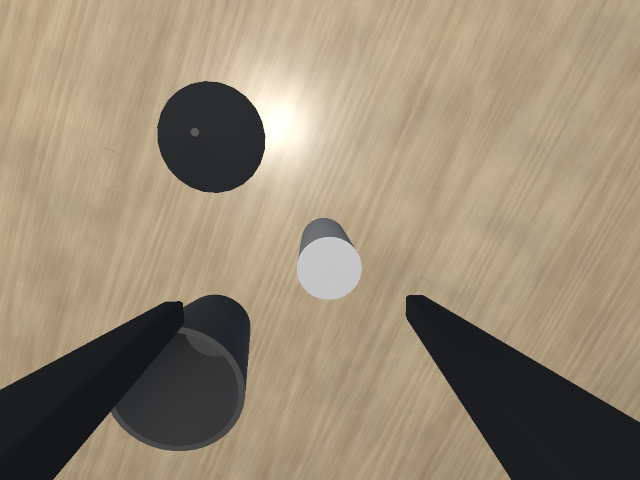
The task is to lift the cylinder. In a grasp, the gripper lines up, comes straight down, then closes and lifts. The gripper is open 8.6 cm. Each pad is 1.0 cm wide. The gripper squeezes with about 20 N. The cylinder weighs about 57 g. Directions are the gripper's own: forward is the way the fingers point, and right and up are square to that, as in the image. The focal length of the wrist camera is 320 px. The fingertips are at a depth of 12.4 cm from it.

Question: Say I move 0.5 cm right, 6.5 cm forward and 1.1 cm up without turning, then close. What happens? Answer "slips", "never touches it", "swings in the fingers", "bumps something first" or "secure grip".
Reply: secure grip
